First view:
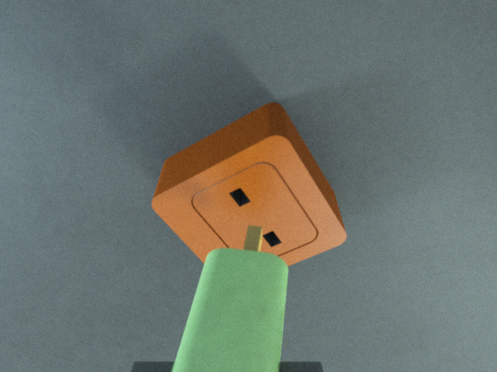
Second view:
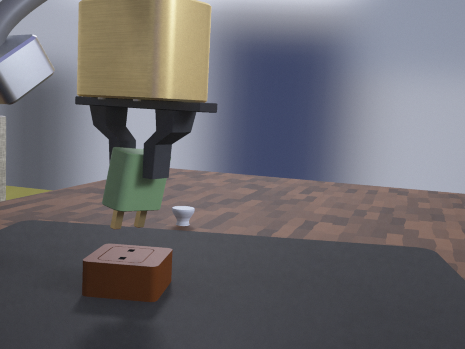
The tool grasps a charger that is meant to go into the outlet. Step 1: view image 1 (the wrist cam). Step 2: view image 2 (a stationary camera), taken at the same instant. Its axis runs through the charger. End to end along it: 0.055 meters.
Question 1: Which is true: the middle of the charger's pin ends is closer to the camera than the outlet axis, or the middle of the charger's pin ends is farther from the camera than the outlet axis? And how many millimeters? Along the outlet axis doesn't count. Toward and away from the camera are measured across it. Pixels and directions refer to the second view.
Closer, 1.3 mm
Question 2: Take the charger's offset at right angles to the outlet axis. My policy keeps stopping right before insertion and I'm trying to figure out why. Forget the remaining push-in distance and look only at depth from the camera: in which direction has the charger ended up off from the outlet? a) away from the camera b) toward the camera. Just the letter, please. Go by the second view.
b
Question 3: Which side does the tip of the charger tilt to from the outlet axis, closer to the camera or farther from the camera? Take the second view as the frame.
Farther
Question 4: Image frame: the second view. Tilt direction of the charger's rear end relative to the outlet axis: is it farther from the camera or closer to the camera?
Closer
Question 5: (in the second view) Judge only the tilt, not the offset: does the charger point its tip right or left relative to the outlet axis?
Left
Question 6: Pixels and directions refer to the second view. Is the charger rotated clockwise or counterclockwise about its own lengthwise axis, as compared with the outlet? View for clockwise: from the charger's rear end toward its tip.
Clockwise
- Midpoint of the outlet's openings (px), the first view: [256, 219]
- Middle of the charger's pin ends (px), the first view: [255, 256]
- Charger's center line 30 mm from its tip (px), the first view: [238, 348]
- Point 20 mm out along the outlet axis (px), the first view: [257, 260]
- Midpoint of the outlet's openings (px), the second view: [126, 254]
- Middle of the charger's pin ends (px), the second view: [127, 227]
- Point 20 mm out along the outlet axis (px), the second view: [127, 226]
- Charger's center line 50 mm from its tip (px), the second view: [141, 158]
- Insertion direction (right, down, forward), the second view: [-0.05, 0.99, 0.12]
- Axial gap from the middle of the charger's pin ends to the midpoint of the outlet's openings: 19.4 mm
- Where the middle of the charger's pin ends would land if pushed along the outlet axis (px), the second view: [126, 254]
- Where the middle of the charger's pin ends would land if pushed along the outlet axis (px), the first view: [254, 216]
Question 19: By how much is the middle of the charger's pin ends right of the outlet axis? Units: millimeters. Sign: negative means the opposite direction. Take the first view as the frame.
-0.7
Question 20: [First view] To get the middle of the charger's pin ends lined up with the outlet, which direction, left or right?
Right
